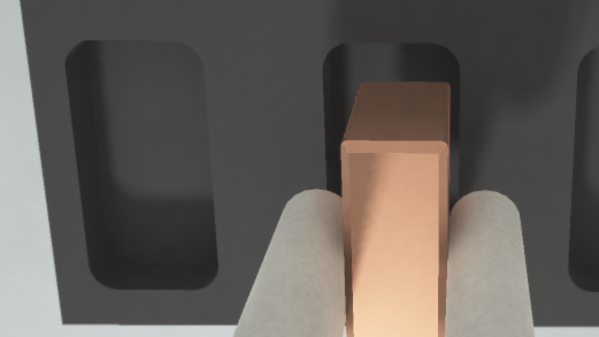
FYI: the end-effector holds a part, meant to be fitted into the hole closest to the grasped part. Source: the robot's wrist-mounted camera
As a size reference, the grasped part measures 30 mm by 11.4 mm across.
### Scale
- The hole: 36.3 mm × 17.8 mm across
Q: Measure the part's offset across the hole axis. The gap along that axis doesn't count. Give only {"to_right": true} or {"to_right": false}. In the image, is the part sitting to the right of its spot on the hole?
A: {"to_right": true}

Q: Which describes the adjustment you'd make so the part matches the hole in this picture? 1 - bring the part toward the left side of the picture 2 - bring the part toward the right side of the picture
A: 1

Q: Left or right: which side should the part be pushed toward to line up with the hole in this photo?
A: left
